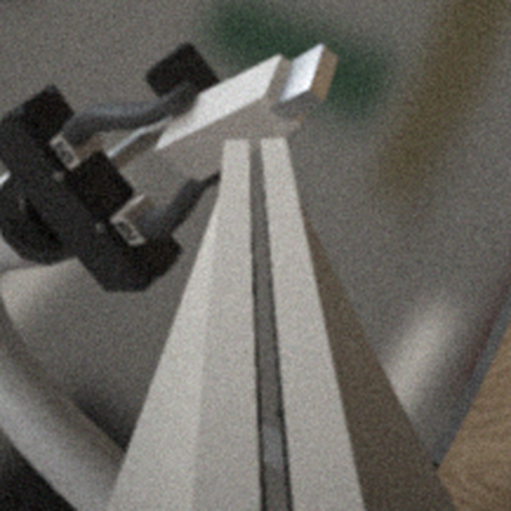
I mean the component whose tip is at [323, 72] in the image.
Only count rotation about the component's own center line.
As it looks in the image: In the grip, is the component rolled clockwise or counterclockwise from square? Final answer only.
counterclockwise
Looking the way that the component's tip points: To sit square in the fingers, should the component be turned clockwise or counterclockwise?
counterclockwise
